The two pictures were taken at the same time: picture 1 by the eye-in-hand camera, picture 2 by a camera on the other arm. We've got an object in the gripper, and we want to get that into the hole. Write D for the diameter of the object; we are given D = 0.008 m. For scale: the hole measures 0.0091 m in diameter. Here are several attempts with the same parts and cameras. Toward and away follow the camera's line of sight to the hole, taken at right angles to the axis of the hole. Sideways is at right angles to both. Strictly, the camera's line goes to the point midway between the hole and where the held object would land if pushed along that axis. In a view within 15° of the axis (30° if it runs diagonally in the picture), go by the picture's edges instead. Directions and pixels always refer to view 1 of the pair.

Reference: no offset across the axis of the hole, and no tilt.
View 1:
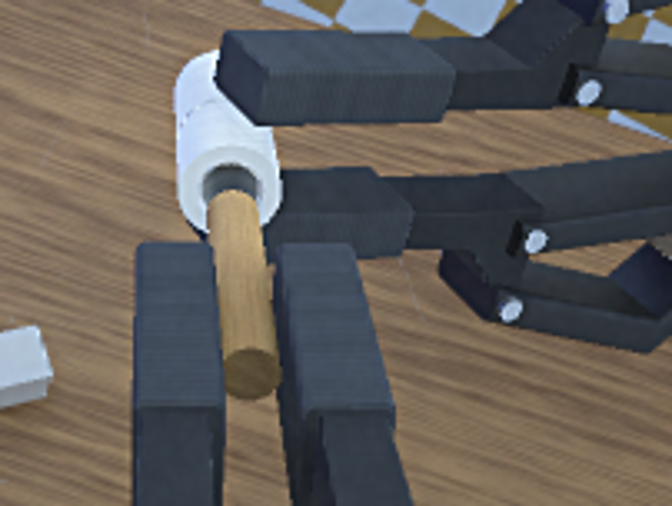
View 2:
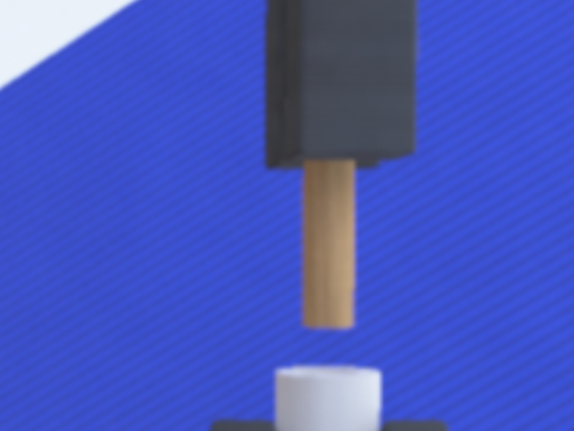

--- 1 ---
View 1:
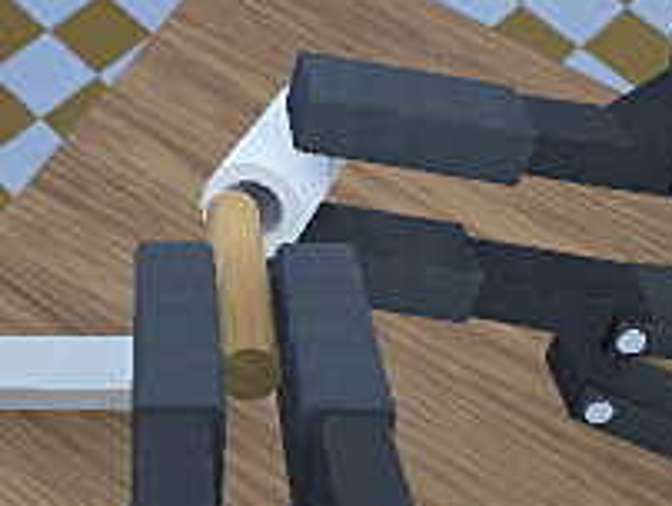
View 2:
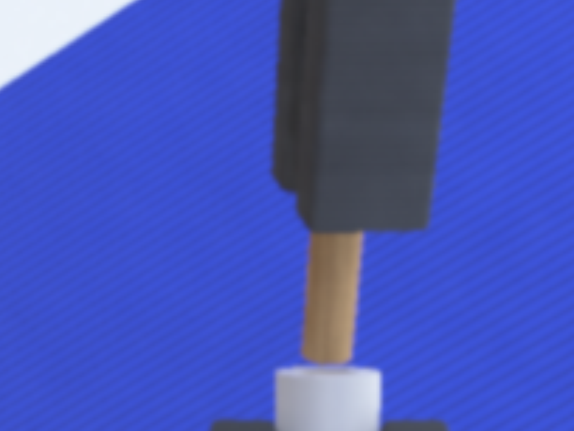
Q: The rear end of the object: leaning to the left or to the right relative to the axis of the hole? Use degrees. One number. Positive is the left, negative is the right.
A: -19.2
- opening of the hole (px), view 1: [251, 211]
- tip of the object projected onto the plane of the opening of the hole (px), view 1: [237, 206]
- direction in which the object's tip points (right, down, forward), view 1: [0.03, -0.47, 0.88]
